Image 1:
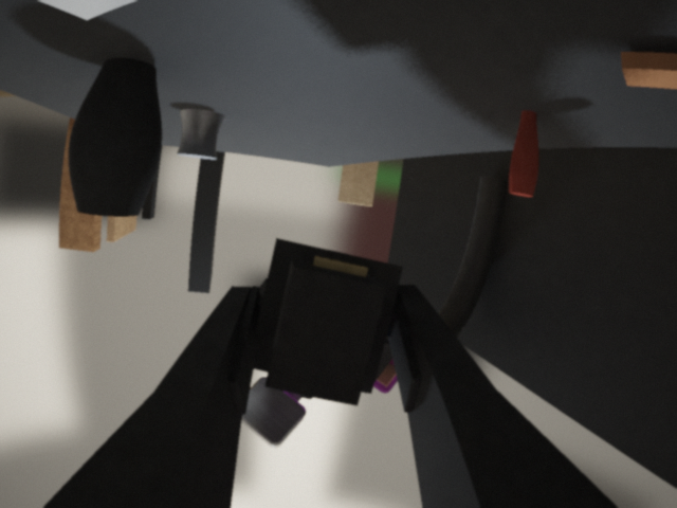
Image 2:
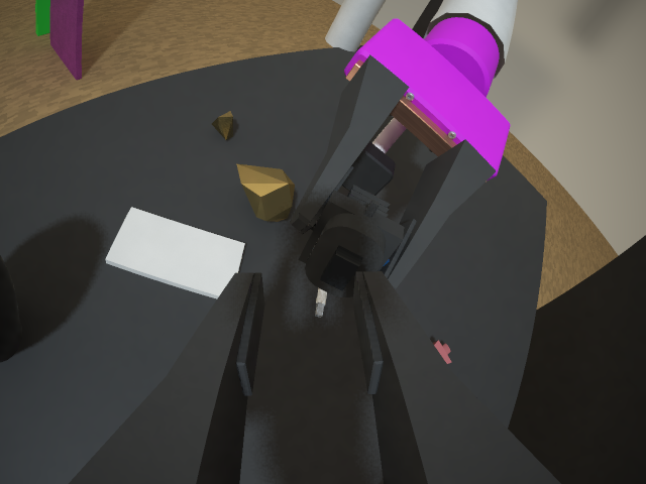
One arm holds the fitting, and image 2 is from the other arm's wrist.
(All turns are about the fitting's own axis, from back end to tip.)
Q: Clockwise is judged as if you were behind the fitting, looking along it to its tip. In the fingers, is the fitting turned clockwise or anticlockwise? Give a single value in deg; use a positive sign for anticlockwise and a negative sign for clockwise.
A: -13
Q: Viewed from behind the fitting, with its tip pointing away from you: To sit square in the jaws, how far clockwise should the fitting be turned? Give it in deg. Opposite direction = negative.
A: -13
